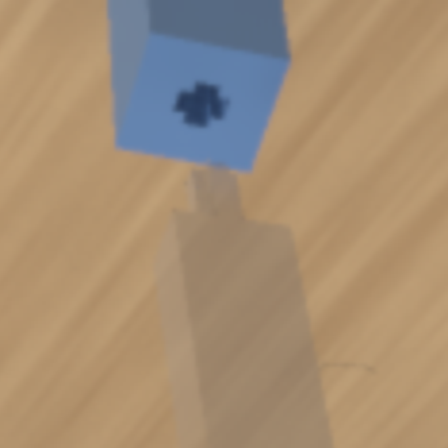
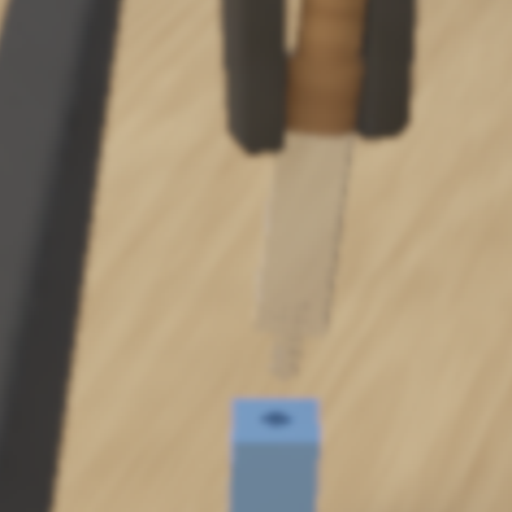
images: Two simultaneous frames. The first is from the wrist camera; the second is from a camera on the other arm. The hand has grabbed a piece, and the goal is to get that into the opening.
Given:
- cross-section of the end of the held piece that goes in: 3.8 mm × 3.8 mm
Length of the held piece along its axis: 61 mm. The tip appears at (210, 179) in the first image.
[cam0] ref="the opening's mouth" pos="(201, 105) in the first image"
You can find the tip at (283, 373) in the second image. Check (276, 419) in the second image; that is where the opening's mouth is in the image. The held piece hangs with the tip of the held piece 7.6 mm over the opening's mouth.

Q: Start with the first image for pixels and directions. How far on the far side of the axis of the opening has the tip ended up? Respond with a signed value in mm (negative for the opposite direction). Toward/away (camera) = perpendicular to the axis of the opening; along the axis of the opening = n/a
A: 1
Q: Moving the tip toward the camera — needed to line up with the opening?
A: Yes
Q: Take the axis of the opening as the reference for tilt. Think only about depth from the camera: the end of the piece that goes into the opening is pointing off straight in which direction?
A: Toward the camera
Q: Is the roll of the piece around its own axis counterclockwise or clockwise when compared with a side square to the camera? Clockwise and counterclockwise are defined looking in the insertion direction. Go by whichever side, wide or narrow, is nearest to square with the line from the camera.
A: Clockwise
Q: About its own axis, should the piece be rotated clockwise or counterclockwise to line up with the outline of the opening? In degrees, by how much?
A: Counterclockwise, 1 degree
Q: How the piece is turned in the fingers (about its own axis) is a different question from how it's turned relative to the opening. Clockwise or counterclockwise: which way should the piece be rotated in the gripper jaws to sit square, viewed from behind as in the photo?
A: Counterclockwise
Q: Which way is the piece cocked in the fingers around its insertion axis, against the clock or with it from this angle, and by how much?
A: With the clock, 17°
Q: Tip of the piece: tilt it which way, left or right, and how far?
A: 3° to the right
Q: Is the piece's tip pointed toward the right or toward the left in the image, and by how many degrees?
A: Toward the left, 3°
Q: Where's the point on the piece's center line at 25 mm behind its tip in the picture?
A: (249, 414)
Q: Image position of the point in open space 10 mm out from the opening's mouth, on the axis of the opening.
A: (209, 185)
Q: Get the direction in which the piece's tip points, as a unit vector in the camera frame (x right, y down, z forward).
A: [-0.12, -0.80, 0.58]
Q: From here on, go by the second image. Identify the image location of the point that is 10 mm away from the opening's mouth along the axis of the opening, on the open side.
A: (279, 352)
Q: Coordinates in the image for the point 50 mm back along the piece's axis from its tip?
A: (329, 25)
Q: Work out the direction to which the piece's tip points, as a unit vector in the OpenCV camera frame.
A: [-0.17, 0.93, 0.32]
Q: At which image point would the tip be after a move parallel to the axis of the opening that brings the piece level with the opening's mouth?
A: (280, 423)
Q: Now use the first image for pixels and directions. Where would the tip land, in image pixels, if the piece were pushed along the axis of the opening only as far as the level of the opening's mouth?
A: (205, 118)
